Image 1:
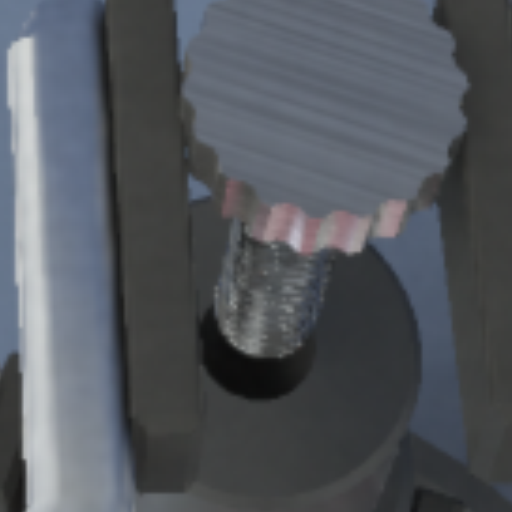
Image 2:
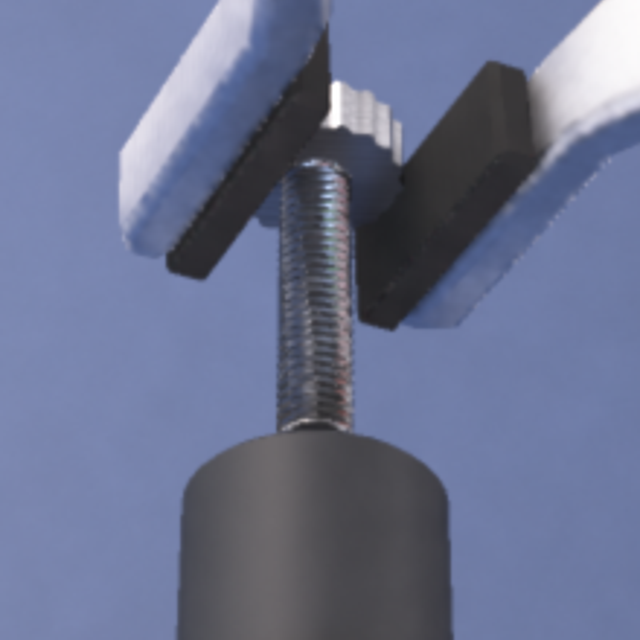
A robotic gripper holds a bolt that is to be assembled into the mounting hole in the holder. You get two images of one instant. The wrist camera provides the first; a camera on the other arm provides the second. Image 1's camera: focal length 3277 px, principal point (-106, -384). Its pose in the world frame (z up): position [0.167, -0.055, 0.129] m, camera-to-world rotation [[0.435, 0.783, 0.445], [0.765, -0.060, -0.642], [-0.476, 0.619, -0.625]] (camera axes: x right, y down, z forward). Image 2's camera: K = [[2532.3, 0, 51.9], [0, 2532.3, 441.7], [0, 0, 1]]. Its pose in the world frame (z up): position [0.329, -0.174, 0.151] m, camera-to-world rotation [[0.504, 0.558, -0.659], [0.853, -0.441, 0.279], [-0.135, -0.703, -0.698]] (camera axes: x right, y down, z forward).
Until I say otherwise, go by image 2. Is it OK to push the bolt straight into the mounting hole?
Yes. It's lined up and straight, so slide it straight in.
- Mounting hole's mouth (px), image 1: (256, 343)
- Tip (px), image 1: (264, 311)
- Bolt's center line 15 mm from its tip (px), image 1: (307, 151)
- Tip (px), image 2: (314, 444)
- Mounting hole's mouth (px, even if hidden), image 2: (314, 500)
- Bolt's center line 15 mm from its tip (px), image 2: (315, 214)
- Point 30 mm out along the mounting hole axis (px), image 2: (316, 56)
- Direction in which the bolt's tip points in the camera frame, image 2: [-0.06, 0.83, -0.56]
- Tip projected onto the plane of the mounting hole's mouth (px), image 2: (314, 500)
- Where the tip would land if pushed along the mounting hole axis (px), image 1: (256, 343)
